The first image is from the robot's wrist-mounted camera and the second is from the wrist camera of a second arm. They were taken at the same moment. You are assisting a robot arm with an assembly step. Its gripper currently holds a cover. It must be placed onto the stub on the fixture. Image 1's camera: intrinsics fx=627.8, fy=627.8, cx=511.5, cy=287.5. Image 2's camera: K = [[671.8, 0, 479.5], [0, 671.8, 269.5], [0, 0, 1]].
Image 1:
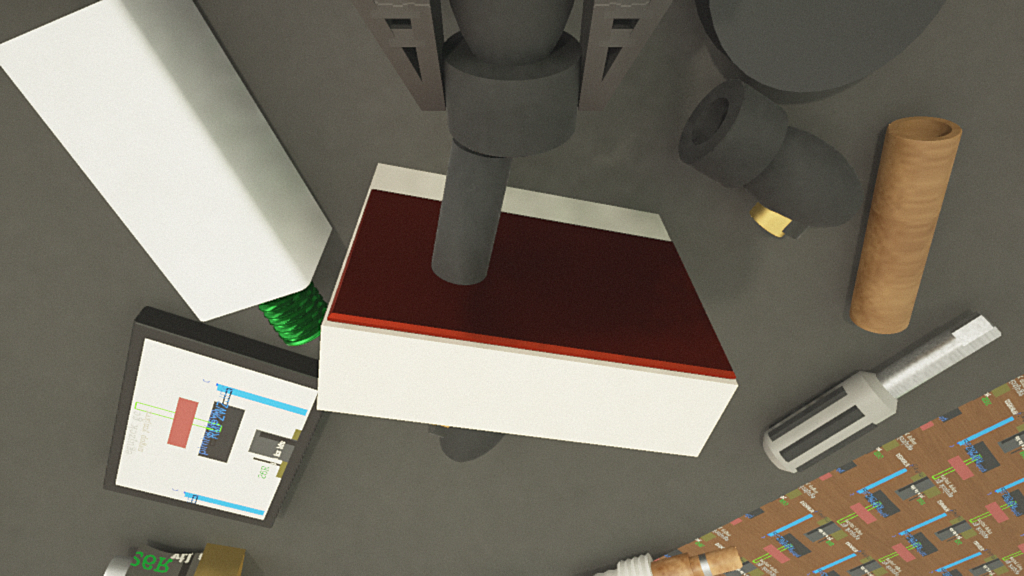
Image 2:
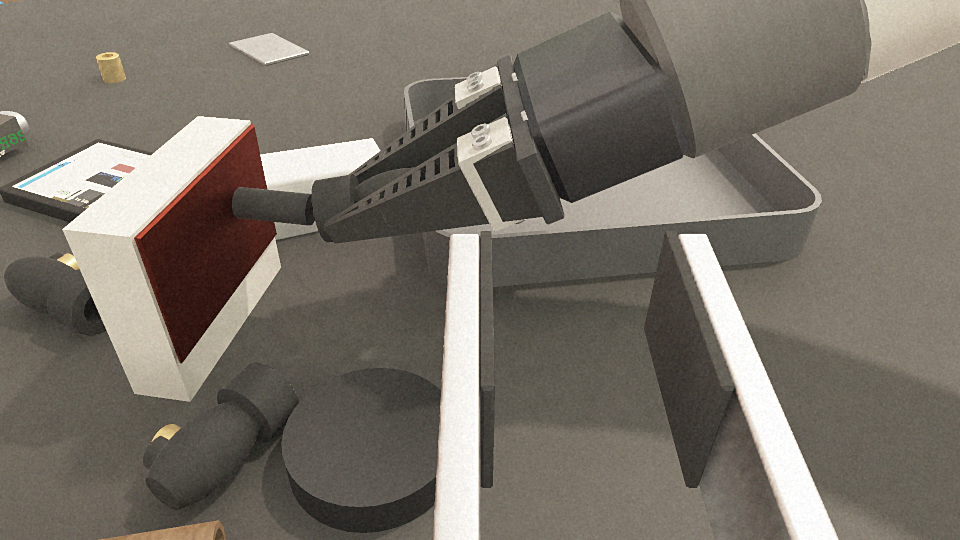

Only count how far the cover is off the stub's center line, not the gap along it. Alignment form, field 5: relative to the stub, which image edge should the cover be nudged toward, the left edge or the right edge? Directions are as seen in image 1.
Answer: Left edge
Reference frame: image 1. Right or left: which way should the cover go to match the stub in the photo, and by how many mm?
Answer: Left, 4 mm
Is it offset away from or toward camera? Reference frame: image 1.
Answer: Toward
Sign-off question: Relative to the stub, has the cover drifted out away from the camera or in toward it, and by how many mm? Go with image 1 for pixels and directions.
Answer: In toward the camera, 2 mm
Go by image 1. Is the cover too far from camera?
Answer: No
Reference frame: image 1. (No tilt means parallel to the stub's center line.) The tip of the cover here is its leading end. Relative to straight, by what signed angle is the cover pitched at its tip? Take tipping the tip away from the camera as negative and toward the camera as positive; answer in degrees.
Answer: -10.6°
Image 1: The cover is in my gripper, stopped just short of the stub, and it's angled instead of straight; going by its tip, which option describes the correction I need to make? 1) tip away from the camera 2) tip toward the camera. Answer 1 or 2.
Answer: 2
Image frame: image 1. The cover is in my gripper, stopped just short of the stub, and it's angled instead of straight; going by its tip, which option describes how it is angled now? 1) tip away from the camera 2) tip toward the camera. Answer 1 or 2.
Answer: 1
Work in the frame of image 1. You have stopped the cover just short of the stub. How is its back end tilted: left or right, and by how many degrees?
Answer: Left, 11.4°
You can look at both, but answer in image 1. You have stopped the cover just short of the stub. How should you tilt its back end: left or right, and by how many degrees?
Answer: Right, 11.4°
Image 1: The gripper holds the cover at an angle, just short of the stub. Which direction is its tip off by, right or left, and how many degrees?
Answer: Right, 11.4 degrees
